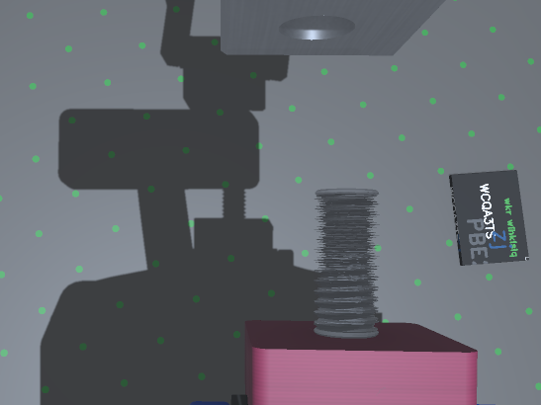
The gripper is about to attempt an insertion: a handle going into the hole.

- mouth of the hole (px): [316, 28]
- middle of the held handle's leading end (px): [346, 190]
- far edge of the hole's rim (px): [317, 39]
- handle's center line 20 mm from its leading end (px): [345, 354]
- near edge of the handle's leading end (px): [347, 188]
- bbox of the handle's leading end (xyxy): [315, 188, 378, 192]
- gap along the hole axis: 20 mm
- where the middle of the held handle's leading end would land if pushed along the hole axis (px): [346, 31]
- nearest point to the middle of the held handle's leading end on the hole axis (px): [316, 189]
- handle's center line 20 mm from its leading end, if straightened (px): [346, 354]
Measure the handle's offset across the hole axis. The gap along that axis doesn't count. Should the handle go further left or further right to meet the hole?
left
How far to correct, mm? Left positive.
4 mm
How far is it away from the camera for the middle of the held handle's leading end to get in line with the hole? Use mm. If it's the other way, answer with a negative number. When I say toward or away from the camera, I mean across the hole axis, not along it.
-2
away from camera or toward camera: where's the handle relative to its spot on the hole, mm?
away from camera, 2 mm
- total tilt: 0 degrees
